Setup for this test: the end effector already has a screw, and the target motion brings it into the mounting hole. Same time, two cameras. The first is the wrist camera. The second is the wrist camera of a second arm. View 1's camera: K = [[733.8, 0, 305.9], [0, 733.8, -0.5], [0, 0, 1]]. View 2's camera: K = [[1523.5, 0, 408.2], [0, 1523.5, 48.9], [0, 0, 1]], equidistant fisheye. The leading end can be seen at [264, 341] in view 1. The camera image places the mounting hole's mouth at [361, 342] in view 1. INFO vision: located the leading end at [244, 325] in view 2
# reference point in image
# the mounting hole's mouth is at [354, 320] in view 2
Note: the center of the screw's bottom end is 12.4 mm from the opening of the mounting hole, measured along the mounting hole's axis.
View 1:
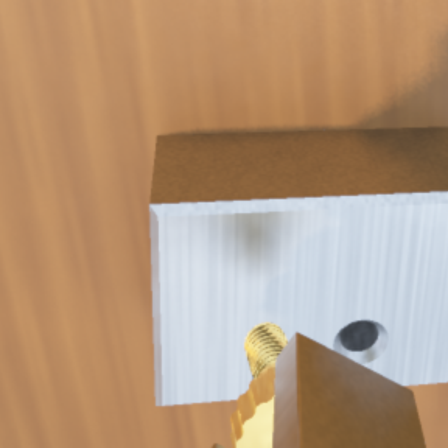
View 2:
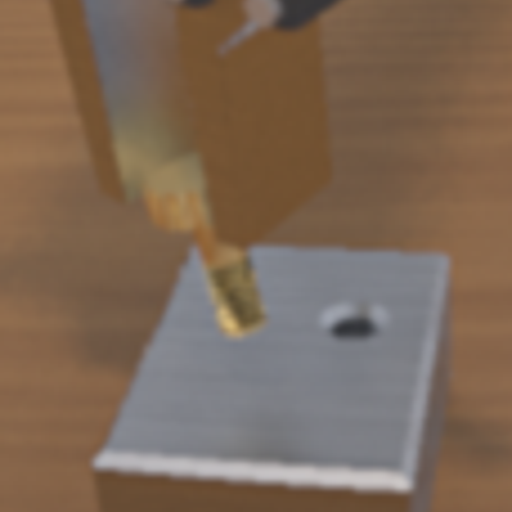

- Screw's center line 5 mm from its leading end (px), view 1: [269, 356]
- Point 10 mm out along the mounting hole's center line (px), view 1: [371, 380]
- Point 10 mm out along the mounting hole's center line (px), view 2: [352, 272]
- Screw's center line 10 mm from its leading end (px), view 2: [228, 269]
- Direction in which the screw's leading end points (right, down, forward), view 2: [0.21, 0.94, 0.26]
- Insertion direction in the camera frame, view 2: [0.02, 0.92, 0.39]
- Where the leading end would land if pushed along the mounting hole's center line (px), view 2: [249, 388]
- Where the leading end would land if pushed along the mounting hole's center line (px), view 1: [259, 294]
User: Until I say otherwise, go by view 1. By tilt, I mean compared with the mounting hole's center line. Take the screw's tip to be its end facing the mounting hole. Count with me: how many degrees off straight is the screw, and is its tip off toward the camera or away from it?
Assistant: 10 degrees, away from the camera.
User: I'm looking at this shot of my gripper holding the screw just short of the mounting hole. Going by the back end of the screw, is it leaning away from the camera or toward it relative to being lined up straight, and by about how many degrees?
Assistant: Toward the camera, 10°
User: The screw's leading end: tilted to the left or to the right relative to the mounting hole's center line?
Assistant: Left
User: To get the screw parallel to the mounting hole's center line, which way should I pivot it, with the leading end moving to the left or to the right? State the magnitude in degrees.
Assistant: Right, 8°
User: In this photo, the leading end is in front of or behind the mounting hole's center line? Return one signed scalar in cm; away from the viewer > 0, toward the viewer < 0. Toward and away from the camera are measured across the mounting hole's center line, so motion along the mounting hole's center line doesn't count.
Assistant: -1.84
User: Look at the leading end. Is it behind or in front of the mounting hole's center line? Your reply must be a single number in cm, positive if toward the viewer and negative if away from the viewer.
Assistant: 1.84
